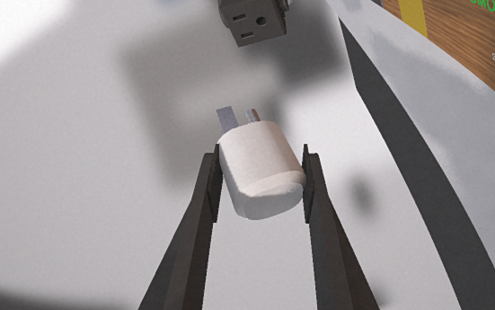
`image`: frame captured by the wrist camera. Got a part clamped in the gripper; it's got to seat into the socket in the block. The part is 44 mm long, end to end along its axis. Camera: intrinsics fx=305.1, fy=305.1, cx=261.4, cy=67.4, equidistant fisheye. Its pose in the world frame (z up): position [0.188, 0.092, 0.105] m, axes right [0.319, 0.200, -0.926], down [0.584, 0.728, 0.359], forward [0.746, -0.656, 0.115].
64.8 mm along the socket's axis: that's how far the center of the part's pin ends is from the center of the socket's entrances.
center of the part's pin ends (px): (237, 116)
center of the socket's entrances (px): (251, 24)
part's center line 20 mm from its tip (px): (251, 150)
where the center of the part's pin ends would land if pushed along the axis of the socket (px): (245, 30)

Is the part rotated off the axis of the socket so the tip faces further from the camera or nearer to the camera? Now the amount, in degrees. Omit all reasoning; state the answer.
further, 8 degrees

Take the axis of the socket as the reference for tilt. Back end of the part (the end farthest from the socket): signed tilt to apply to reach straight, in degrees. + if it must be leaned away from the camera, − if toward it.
8°

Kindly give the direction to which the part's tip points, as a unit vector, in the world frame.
[0.16, -0.97, 0.20]

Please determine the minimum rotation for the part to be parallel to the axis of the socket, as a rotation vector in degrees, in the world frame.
[20, 4, 2]

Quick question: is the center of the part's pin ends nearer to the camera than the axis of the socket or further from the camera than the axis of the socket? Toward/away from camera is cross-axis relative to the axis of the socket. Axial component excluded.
further

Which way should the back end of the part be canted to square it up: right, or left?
It should be canted left.

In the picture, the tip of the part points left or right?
left

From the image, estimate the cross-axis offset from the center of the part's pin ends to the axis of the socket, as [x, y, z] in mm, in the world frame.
[-2.5, 0.3, -5.0]

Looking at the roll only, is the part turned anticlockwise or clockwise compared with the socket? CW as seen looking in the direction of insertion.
clockwise
